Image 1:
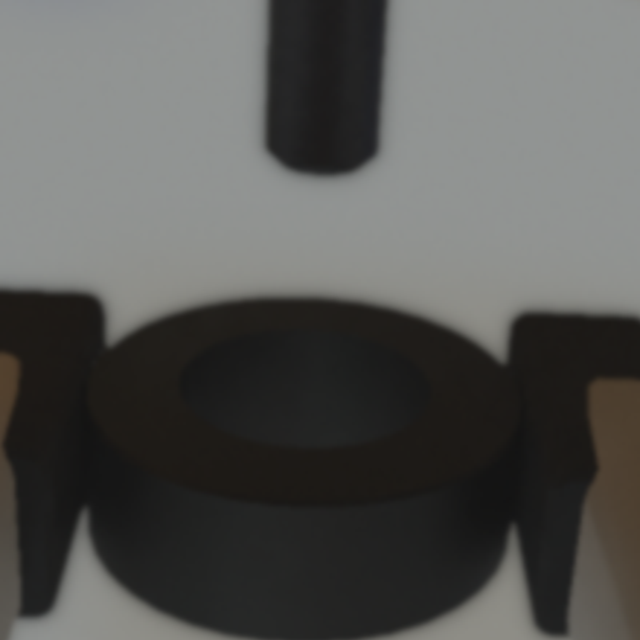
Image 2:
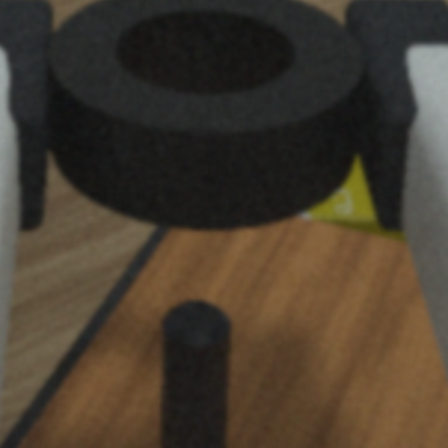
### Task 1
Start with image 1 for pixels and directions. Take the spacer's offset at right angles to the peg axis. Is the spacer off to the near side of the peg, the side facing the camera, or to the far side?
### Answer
far
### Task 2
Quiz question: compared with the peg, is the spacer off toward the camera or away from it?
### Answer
Away from it
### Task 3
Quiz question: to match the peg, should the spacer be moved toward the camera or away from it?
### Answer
Toward it
